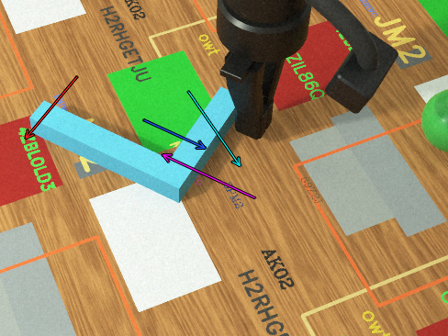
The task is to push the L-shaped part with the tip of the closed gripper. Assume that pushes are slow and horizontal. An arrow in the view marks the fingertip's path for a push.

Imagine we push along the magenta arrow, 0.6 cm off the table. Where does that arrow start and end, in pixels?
From [254, 197] to [163, 155]

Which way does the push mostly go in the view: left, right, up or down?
left

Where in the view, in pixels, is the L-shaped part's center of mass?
[147, 144]

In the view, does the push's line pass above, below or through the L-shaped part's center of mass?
Through it

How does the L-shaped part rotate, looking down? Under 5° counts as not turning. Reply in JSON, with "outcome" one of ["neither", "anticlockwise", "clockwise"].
{"outcome": "neither"}
